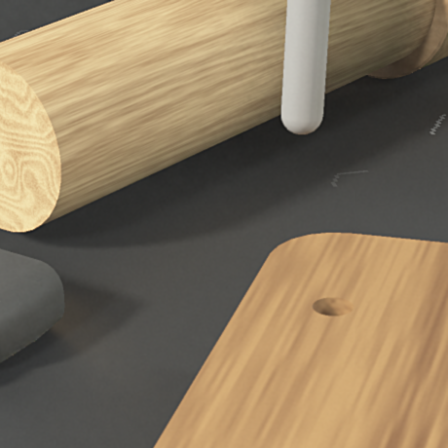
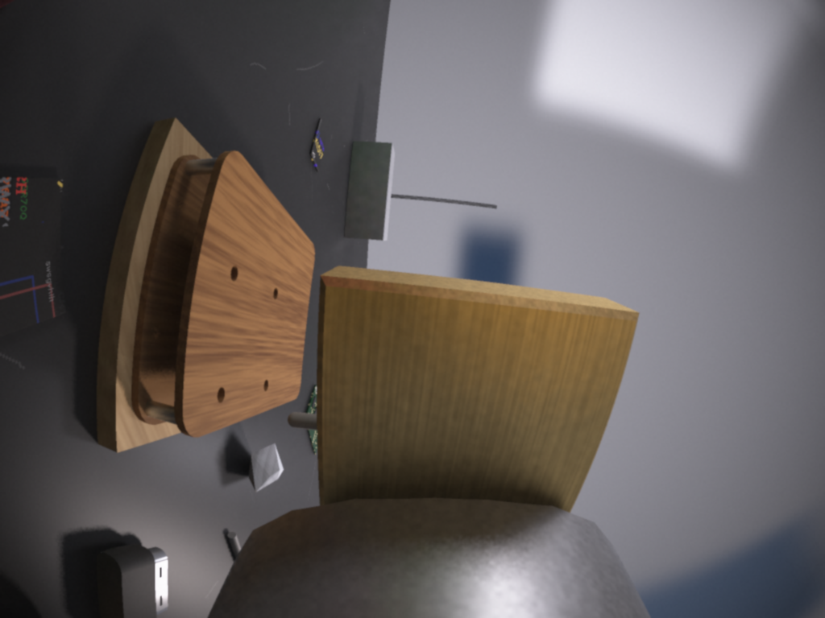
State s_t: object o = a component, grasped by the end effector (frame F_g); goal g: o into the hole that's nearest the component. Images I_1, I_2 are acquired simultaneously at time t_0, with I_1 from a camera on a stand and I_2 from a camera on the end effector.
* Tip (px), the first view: (300, 132)
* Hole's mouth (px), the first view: (333, 306)
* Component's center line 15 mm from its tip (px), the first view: (308, 9)
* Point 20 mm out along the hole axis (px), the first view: (335, 155)
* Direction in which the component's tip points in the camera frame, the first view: [0.03, 0.89, 0.46]
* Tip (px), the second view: (288, 419)
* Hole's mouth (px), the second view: (221, 394)
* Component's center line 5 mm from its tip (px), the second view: (304, 420)
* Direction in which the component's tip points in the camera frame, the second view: [-1.00, -0.04, 0.00]
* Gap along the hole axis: 22.9 mm
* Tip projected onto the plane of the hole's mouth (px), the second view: (221, 406)
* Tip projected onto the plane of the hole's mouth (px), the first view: (299, 306)

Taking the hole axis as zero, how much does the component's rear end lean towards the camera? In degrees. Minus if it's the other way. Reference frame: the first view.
0

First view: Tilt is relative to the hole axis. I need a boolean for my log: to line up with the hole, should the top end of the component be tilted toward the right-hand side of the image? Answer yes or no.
no

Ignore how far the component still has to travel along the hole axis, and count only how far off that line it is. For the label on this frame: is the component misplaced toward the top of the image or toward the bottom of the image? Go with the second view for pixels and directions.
Bottom

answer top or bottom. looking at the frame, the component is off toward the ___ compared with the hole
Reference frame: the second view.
bottom

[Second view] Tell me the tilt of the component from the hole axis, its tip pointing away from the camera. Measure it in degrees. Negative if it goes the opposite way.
1
